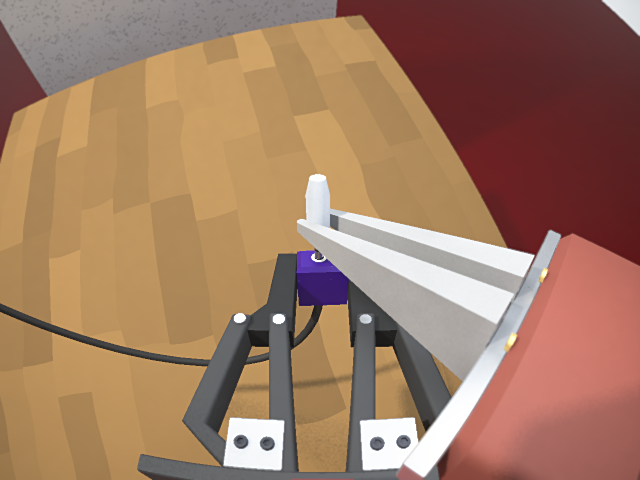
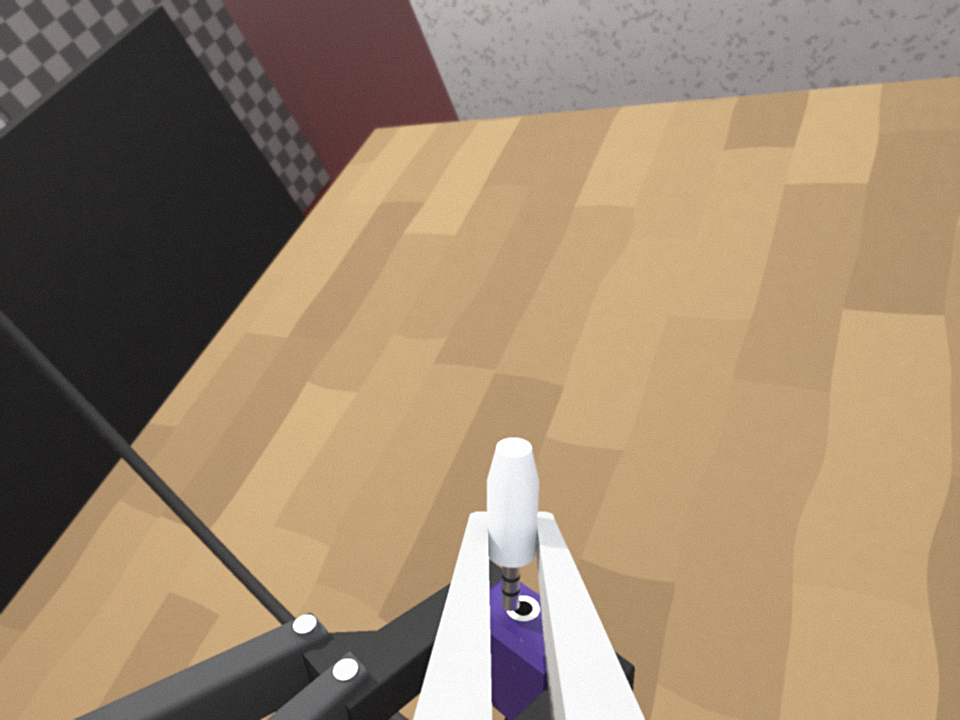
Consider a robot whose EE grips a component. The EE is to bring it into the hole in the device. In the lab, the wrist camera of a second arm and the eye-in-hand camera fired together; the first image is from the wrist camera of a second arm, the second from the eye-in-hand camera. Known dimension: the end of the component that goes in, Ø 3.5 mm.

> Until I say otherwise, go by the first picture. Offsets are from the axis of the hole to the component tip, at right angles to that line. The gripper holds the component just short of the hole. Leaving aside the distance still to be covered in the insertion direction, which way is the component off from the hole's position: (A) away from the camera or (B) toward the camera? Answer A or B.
B

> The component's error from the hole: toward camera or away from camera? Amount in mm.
Toward camera, 3.5 mm.

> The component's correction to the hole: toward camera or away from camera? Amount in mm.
Away from camera, 3.5 mm.
